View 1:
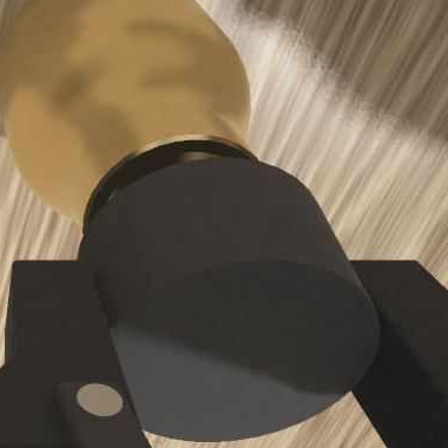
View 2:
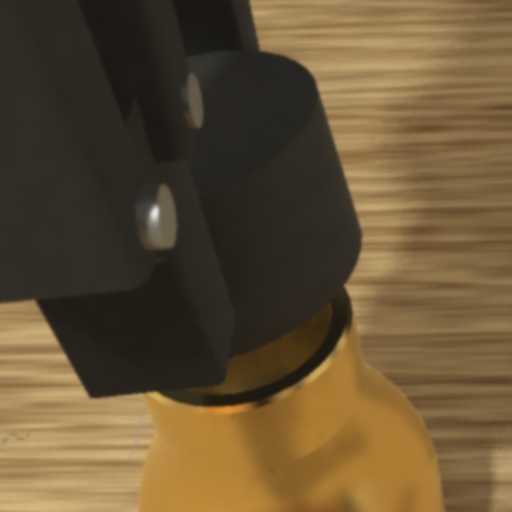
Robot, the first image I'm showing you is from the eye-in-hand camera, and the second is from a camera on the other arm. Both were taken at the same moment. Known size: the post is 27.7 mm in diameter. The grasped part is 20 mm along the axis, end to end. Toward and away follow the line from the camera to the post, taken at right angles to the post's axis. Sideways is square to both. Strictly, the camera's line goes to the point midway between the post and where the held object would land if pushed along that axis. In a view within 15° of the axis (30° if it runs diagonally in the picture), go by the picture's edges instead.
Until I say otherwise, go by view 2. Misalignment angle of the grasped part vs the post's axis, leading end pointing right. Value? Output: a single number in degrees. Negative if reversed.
5

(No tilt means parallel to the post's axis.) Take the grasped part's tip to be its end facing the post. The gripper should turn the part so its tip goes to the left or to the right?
So the tip goes to the left.

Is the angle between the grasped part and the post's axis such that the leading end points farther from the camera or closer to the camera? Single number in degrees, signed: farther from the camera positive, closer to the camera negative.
-4

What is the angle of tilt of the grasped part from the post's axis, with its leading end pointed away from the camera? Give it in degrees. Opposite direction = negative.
-4
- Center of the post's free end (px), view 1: [176, 219]
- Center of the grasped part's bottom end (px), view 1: [196, 253]
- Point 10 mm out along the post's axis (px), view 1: [197, 258]
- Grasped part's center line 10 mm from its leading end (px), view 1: [213, 303]
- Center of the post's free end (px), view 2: [240, 324]
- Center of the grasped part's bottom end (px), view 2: [226, 267]
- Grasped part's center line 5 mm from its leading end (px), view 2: [213, 235]
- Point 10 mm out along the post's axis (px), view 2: [222, 264]
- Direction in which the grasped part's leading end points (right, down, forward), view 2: [0.18, 0.79, 0.58]
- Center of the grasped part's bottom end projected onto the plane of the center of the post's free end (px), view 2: [243, 323]
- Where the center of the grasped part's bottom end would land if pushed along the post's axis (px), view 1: [177, 216]
